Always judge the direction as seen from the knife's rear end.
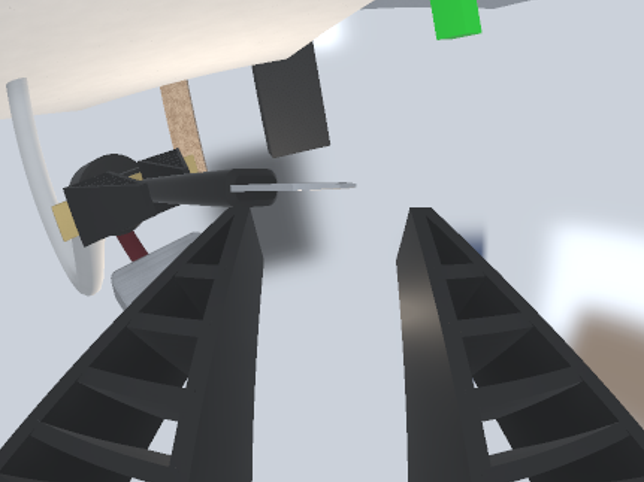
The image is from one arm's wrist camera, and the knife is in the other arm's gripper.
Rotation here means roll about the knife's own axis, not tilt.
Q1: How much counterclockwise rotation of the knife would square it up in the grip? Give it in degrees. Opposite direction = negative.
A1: -18
